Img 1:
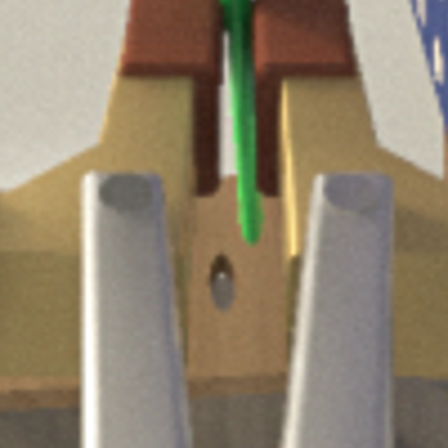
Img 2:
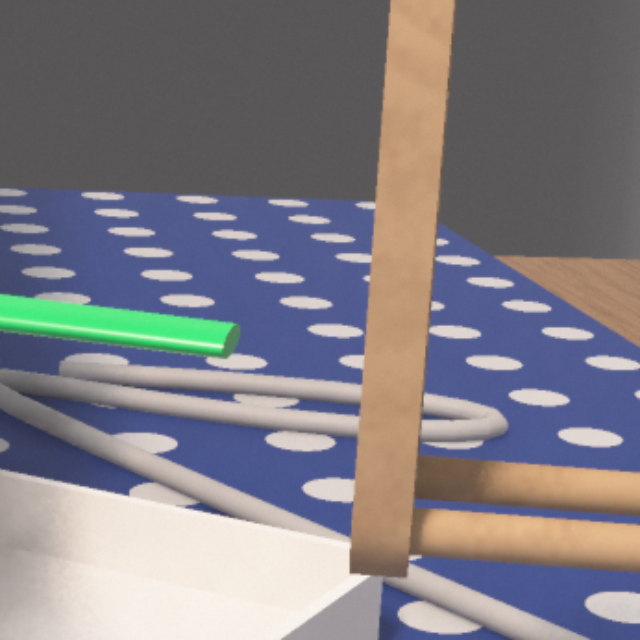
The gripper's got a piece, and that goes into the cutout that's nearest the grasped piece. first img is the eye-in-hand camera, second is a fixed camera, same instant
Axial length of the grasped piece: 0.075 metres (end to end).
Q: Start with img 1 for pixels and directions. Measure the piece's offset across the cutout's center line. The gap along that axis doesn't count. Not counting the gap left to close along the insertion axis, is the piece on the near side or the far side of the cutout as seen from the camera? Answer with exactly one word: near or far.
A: far
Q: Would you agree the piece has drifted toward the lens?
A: No
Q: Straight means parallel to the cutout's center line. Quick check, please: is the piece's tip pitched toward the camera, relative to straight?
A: No
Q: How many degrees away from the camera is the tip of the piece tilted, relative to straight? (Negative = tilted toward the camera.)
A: 6°
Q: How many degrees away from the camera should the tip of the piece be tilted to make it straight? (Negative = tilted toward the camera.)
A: -6°
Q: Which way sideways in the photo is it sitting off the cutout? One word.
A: right
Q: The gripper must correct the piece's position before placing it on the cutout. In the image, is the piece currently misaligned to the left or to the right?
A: To the right
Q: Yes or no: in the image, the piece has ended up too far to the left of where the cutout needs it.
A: No
